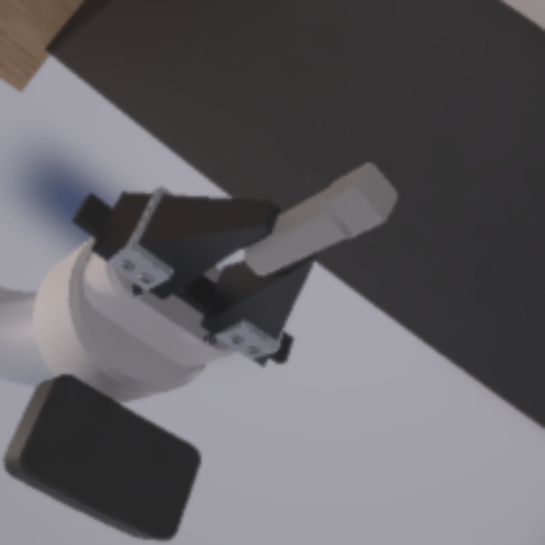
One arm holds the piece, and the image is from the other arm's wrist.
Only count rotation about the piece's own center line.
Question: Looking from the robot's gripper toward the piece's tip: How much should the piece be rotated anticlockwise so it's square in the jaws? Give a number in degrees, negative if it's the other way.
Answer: -13.1
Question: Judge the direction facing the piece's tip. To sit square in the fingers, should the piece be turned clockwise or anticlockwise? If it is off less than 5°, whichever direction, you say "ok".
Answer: Anticlockwise
